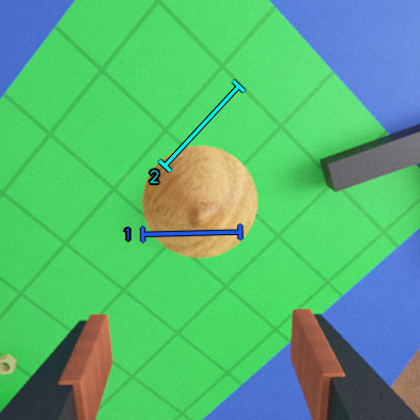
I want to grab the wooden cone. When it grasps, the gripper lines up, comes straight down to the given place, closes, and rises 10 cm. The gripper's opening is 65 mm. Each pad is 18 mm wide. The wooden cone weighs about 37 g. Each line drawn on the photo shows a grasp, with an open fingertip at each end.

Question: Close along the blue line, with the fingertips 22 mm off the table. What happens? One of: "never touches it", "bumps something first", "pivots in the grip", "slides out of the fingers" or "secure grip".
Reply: slides out of the fingers
